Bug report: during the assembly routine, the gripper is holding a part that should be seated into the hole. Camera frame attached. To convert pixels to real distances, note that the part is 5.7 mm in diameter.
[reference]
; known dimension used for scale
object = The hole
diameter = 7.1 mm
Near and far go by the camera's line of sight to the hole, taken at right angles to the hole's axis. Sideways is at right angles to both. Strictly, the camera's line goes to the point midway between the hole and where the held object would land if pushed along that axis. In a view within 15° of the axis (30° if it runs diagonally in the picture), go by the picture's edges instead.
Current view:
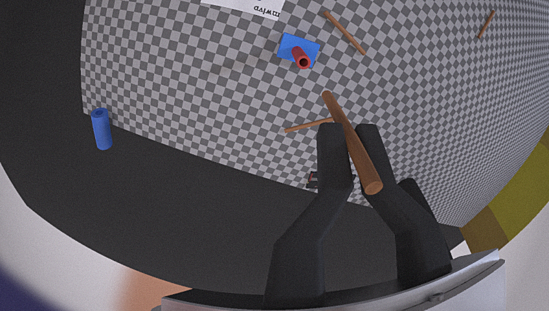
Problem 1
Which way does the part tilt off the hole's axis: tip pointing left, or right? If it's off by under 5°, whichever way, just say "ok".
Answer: ok
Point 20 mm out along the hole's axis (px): x=307, y=68
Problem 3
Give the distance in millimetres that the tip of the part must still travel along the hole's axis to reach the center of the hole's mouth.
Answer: Hard to tell at this size: probably 58 to 76 mm. A closer look would settle it.
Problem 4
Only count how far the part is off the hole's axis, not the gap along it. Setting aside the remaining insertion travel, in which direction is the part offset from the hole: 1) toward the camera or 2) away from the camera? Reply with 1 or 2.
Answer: 2
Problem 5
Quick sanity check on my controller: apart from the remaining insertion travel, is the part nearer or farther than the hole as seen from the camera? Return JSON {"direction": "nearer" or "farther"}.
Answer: {"direction": "farther"}
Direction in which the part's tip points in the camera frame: [0.00, -0.61, 0.79]
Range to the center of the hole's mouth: 17.1 cm
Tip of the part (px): x=326, y=95
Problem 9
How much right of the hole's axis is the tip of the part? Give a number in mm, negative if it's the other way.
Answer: 2.2
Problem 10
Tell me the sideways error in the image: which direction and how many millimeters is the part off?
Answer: Right, 2.2 mm
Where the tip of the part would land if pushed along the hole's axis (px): x=308, y=65
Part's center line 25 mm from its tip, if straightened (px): x=339, y=117
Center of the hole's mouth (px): x=303, y=62
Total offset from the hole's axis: 5.0 mm
